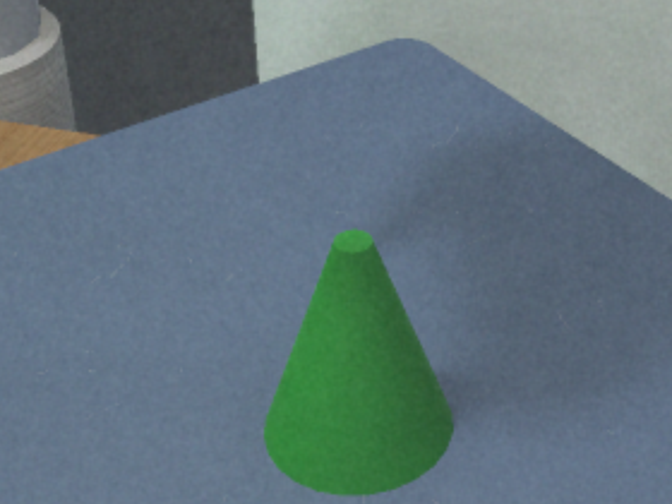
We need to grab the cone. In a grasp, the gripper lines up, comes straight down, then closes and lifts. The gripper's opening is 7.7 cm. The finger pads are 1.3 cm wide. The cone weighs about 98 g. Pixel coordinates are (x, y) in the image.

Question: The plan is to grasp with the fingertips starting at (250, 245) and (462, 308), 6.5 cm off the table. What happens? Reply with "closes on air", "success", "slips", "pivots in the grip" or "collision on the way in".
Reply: success
